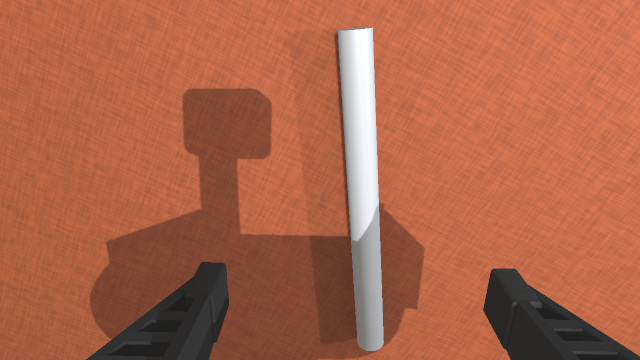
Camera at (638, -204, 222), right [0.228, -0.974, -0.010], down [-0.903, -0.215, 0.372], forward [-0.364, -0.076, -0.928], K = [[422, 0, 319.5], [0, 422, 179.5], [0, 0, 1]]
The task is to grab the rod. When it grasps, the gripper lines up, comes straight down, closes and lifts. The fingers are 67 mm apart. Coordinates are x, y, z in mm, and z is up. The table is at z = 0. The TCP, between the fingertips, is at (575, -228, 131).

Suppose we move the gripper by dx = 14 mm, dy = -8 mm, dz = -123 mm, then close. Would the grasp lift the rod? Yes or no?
Yes
